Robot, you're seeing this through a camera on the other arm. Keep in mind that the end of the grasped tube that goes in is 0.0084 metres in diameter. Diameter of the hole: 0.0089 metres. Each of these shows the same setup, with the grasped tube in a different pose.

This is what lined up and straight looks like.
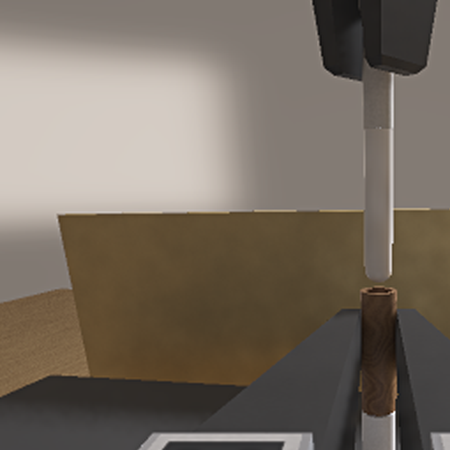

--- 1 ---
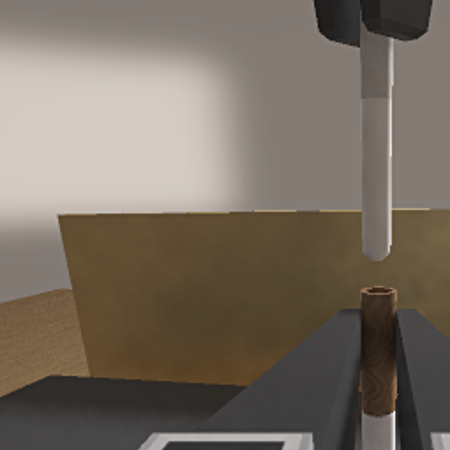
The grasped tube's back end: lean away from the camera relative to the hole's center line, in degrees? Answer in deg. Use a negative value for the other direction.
-2.6

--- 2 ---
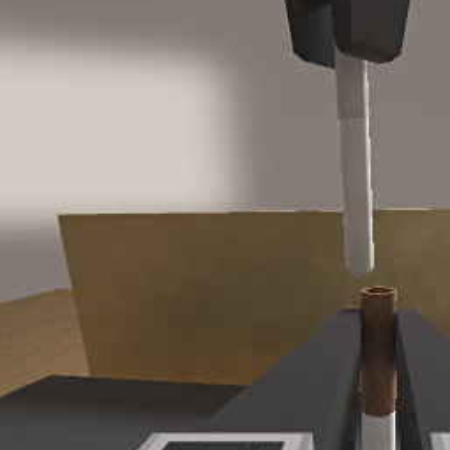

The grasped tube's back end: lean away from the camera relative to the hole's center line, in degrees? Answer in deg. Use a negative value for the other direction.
-2.5

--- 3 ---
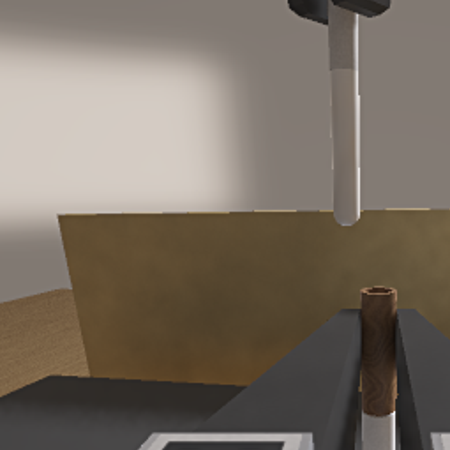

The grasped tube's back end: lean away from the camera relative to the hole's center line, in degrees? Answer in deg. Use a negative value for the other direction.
0.0

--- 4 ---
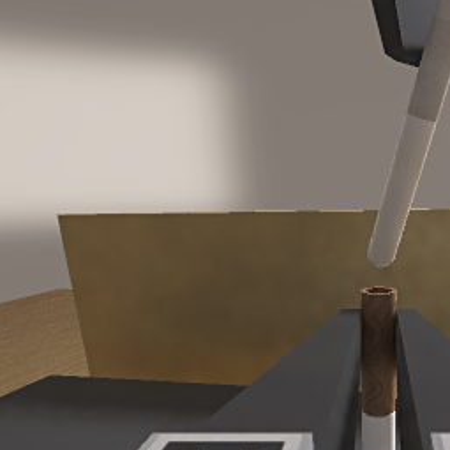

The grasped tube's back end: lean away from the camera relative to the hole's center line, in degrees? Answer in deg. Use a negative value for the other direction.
-15.1

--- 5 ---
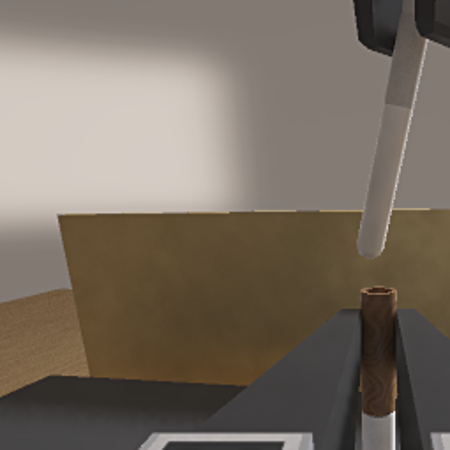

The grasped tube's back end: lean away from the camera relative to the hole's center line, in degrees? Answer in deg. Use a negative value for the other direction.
-4.9

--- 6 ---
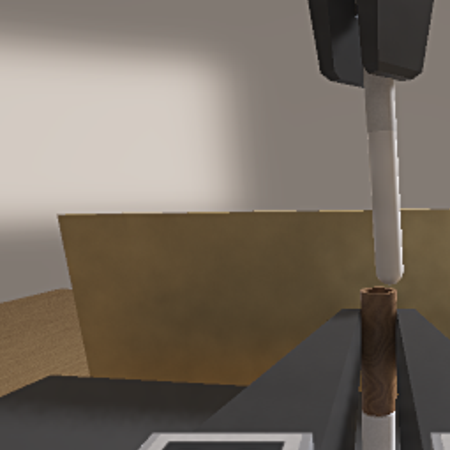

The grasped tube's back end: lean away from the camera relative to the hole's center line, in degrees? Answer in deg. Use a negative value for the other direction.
3.1

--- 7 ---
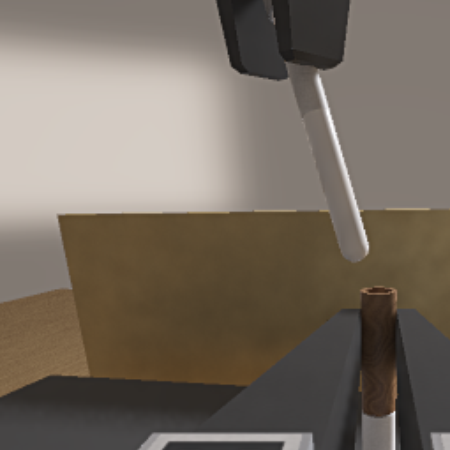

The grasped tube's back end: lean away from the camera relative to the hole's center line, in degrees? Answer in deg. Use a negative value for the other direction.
14.6
